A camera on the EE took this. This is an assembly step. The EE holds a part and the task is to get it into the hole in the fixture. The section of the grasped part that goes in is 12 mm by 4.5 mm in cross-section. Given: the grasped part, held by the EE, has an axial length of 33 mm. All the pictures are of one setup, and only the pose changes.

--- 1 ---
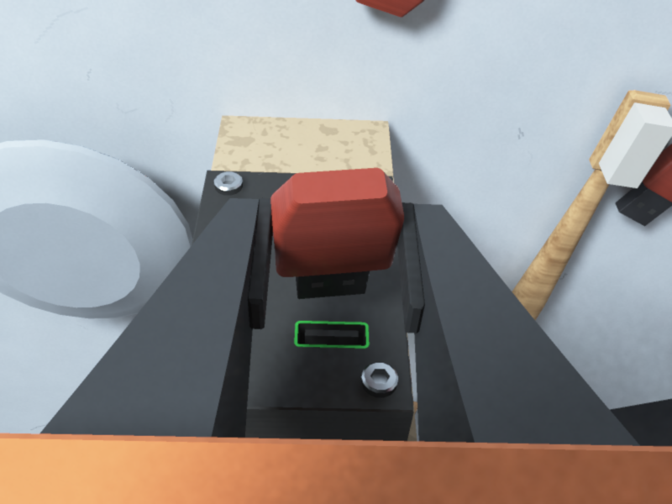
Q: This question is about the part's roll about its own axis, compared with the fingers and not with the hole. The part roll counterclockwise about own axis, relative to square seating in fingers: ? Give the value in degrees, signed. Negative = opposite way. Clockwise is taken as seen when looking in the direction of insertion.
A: 7
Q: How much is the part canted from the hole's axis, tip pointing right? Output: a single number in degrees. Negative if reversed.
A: -1
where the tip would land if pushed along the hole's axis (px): (328, 311)
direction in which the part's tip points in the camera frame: [-0.04, 0.46, 0.88]
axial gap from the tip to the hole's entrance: 7 mm

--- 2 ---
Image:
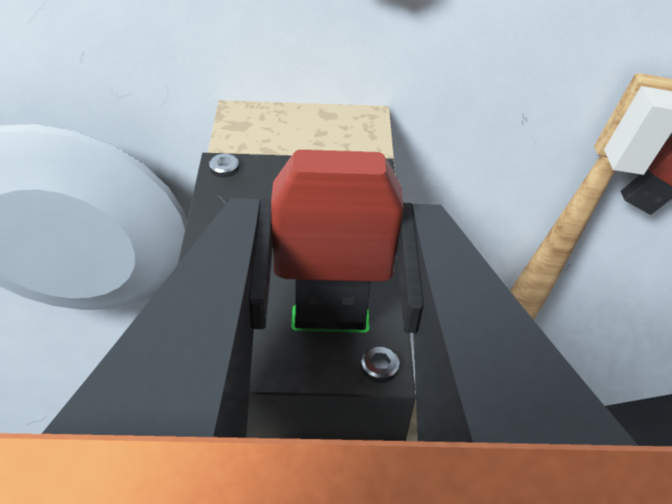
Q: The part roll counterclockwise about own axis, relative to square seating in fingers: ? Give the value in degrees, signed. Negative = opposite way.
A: 0
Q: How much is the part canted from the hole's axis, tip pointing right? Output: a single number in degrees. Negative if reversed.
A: 0
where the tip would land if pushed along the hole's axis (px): (330, 318)
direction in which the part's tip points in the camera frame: [-0.04, 0.70, 0.72]
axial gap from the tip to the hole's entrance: 2 mm

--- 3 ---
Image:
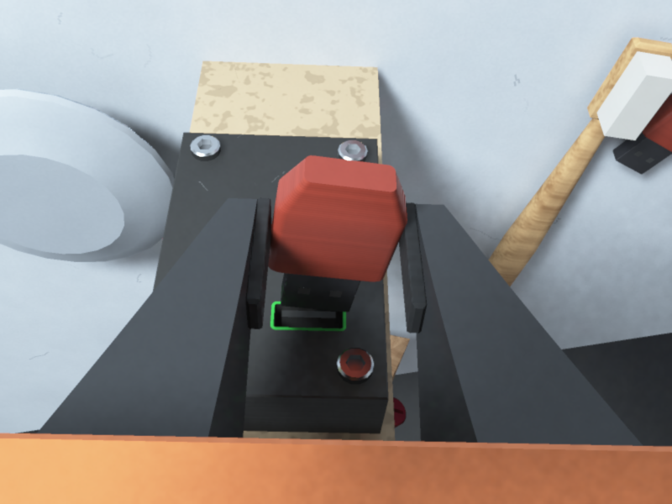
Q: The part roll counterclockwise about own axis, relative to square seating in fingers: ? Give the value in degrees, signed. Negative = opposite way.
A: 0
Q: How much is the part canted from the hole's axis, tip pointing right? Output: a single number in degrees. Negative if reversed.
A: -8
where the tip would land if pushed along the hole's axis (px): (314, 309)
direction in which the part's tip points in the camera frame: [-0.17, 0.58, 0.80]
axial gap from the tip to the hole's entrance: 4 mm

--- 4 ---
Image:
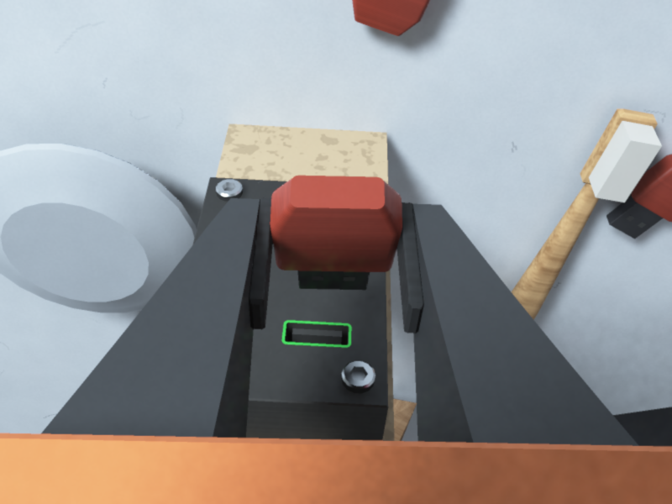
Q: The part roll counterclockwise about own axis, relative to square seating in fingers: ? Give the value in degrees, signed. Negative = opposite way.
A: 0
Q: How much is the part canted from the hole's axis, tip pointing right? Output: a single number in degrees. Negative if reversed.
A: 0
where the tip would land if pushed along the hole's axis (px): (329, 331)
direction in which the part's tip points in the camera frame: [-0.02, 0.40, 0.92]
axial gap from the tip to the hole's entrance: 16 mm

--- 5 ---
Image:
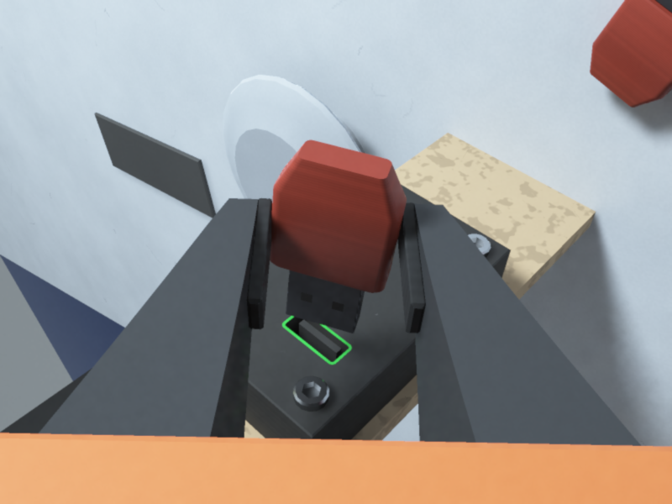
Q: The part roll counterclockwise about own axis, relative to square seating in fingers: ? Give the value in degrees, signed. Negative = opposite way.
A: -16
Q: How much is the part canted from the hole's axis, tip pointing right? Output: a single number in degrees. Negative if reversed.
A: -4
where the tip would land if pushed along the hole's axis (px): (321, 351)
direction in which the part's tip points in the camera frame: [-0.11, 0.72, 0.68]
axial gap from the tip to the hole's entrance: 10 mm

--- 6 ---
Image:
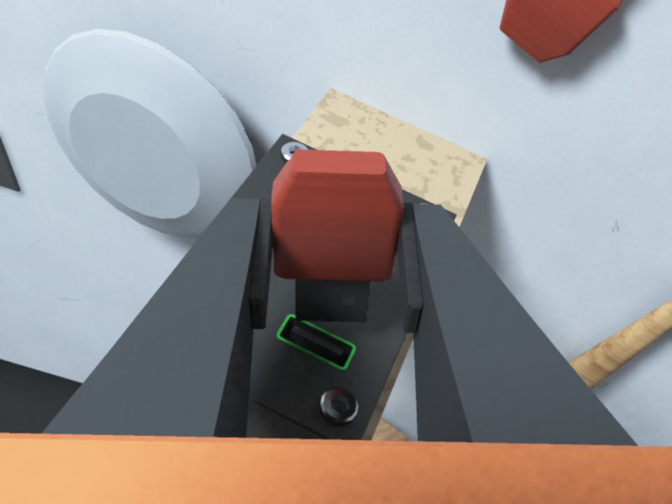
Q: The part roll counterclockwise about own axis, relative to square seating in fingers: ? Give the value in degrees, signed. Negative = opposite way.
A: 0
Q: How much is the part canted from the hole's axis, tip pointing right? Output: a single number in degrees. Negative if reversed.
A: 11
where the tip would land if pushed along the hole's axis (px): (325, 324)
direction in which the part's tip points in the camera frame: [-0.04, 0.70, 0.72]
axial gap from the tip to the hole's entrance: 4 mm

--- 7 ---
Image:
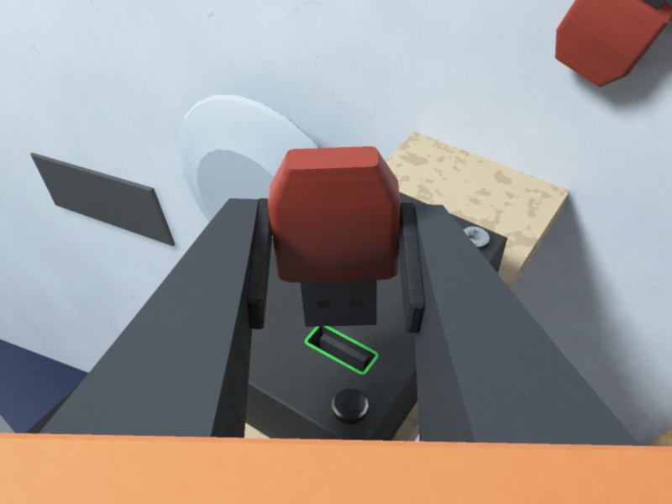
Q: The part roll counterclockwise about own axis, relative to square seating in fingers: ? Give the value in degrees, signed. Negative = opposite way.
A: 0
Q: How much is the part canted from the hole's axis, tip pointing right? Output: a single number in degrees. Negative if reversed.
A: 4
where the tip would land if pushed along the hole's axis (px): (339, 357)
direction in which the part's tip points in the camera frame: [0.04, 0.74, 0.67]
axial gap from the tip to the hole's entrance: 11 mm

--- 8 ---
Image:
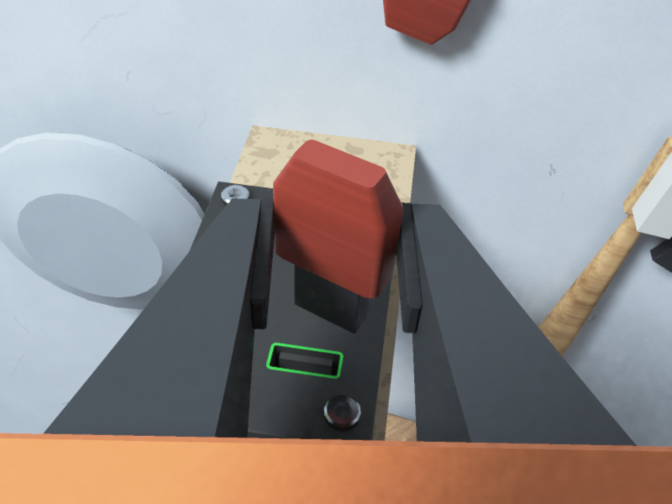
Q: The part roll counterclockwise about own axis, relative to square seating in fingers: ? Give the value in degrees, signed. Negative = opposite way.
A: -30
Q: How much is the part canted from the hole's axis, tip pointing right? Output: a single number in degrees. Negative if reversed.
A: 0
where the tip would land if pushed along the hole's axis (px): (328, 348)
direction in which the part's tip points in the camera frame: [-0.04, 0.69, 0.73]
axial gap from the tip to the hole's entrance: 11 mm
